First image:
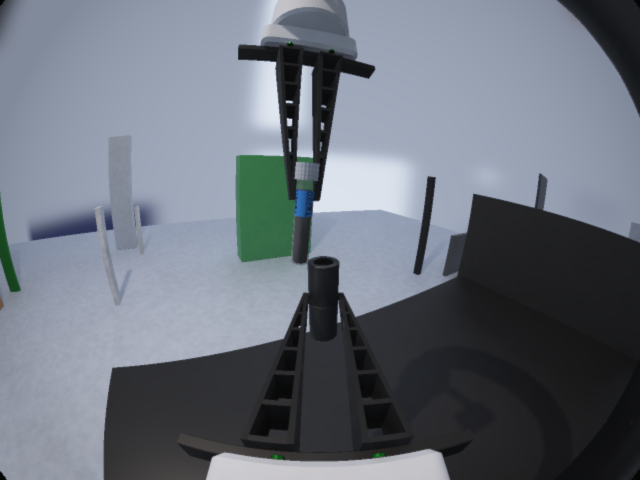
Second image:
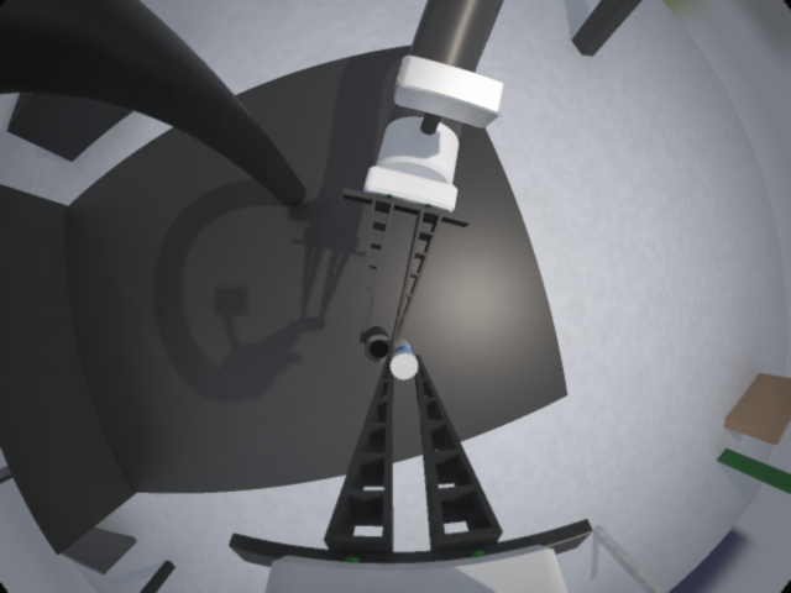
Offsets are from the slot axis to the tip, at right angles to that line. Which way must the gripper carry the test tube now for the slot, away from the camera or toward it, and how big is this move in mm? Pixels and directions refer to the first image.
Away from the camera, 5.1 mm.
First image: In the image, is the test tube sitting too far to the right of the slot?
No
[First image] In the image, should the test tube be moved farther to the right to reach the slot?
Yes
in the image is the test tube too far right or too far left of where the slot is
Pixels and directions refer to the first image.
too far left
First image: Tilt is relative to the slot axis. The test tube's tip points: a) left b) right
a
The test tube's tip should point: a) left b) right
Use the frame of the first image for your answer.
b
